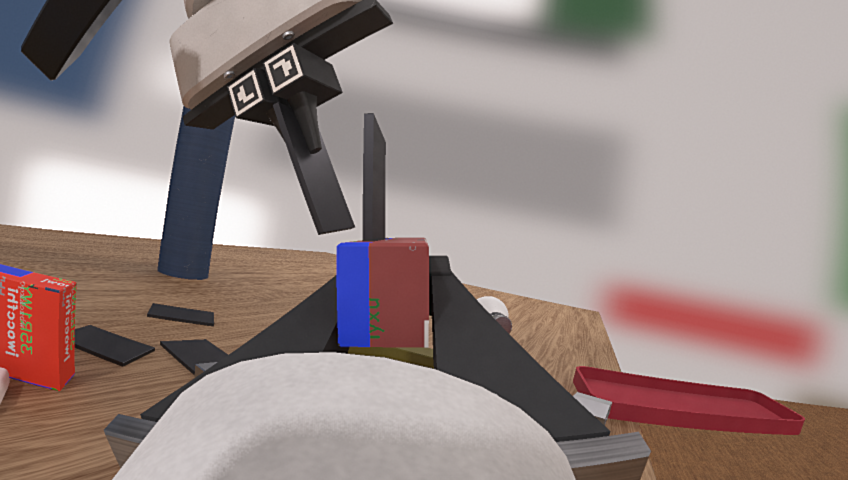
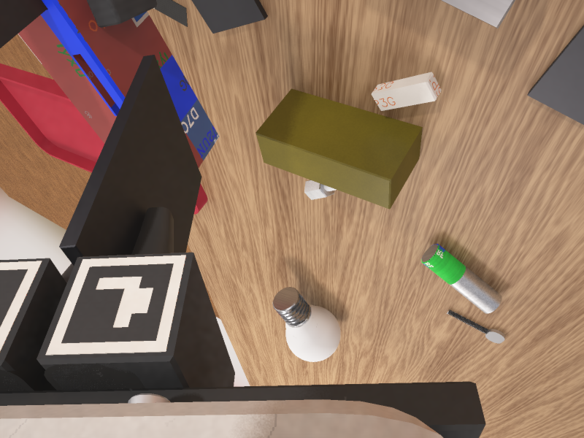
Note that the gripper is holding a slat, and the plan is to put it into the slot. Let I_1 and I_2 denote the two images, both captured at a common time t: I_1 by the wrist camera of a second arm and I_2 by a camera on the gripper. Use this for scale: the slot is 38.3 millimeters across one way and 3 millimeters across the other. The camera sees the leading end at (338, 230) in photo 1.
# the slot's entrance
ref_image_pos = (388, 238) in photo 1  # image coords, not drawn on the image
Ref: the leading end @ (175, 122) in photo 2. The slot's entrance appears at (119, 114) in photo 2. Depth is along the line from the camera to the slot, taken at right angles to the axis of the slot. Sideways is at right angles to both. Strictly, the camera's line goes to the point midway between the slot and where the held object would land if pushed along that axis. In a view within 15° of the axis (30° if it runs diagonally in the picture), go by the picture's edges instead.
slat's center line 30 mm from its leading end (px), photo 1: (315, 167)
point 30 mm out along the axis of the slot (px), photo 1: (389, 168)
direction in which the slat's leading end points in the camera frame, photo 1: [0.36, 0.93, 0.01]
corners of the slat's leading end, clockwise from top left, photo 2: (143, 55), (154, 54), (201, 176), (192, 177)
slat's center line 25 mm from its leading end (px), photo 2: (156, 187)
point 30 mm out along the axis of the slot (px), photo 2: (53, 191)
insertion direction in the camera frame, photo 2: [0.36, -0.75, 0.55]
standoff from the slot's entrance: 3.2 mm
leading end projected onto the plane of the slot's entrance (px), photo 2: (181, 114)
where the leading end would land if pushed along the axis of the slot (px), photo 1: (338, 238)
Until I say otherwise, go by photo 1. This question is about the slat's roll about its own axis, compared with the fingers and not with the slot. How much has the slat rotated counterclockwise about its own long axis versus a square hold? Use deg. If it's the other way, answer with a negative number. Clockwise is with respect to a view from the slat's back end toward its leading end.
+5
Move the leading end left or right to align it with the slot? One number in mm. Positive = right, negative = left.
+21.7
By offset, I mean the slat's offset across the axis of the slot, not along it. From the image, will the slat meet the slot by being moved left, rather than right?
No
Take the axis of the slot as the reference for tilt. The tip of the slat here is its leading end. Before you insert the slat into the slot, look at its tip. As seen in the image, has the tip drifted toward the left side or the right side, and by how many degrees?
The right side, 21 degrees
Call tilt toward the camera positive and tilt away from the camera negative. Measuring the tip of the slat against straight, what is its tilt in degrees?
+3°
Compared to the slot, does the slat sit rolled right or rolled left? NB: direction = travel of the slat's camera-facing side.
left
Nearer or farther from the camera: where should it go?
nearer
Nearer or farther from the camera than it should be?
farther
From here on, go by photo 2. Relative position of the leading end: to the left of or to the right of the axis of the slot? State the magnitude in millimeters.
right, 12.5 mm
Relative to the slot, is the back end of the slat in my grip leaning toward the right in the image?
Yes
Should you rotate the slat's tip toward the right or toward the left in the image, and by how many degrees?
Toward the right, 11°
